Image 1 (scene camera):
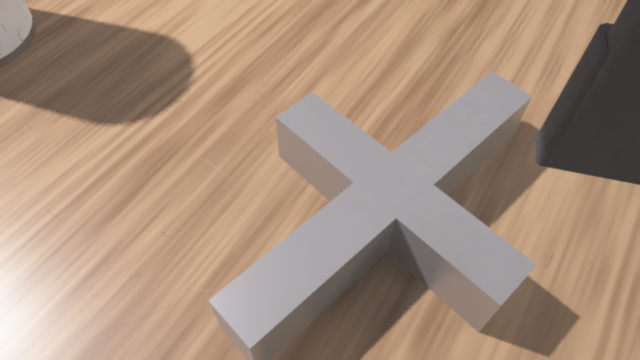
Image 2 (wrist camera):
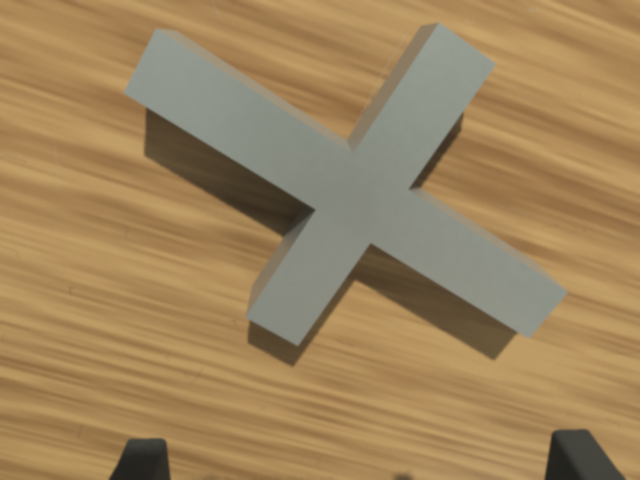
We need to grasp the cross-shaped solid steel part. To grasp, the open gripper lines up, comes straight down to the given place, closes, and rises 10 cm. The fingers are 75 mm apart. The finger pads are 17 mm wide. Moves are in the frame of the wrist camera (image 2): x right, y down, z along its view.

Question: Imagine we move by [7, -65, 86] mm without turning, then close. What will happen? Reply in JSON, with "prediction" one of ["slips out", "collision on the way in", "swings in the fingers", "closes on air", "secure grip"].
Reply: {"prediction": "secure grip"}

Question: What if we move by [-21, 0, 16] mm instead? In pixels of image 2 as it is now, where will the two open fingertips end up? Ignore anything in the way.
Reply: [97, 446] and [424, 439]

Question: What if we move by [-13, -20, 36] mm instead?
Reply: [157, 342] and [439, 337]

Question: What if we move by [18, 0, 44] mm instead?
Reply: [277, 409] and [545, 404]

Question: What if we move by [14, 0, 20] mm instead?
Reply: [253, 441] and [569, 434]
